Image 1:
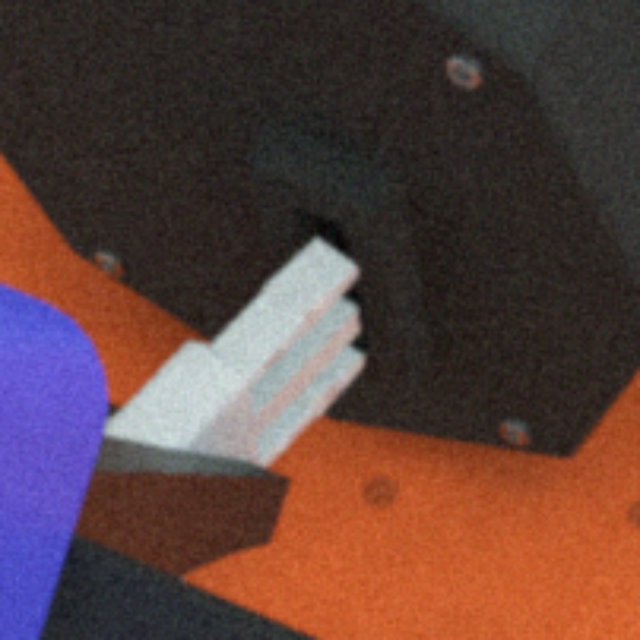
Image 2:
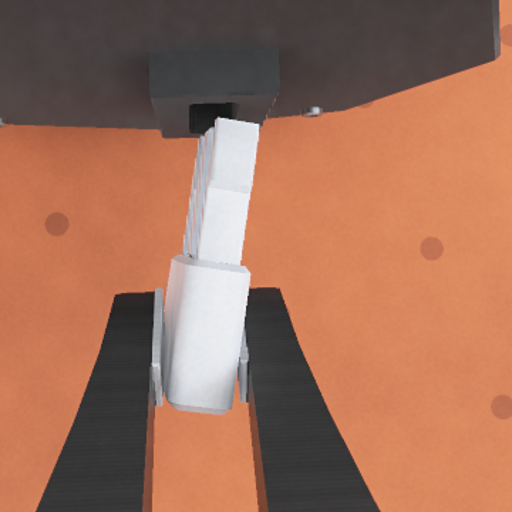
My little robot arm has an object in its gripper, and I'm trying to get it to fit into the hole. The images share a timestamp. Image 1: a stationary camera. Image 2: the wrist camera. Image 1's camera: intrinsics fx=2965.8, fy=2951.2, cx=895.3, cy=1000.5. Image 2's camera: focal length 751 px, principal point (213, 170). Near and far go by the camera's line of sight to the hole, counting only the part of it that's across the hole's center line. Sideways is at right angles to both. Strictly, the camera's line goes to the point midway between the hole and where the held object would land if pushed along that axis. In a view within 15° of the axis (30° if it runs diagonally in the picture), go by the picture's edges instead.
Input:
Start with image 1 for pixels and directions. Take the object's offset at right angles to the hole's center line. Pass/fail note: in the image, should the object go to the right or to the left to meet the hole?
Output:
To the left
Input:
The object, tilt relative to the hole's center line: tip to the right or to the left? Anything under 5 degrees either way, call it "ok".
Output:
Right
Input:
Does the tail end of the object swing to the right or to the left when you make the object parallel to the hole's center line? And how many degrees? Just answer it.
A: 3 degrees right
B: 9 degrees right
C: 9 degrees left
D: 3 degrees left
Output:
B
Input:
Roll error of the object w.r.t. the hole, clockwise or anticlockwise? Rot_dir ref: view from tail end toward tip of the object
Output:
Clockwise
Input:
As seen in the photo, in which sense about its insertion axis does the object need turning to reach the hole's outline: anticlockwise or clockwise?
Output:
anticlockwise
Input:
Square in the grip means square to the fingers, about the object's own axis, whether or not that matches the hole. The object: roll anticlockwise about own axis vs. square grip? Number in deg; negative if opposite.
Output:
-7
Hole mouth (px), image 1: (331, 281)
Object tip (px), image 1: (340, 303)
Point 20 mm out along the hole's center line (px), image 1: (252, 398)
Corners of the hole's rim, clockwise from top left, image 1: (288, 202), (343, 224), (371, 356), (319, 335)
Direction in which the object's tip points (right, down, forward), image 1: [0.58, -0.74, 0.34]
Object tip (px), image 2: (226, 131)
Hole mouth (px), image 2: (212, 119)
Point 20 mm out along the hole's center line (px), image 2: (216, 241)
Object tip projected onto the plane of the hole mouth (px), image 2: (226, 120)
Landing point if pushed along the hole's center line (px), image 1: (348, 292)
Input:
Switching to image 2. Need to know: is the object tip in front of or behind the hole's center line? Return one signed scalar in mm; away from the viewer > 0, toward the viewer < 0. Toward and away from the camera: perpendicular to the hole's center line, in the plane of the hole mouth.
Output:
0.9
